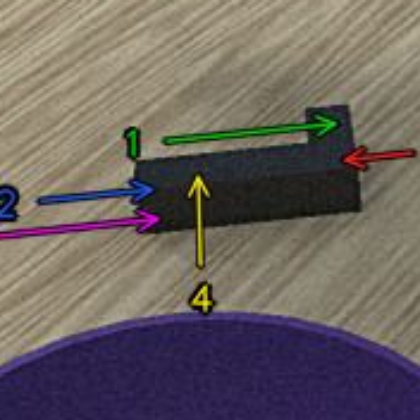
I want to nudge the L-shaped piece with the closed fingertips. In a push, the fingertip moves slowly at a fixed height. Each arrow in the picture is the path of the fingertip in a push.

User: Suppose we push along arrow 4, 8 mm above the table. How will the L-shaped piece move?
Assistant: It slides, and turns clockwise by about 35° (seen from above).
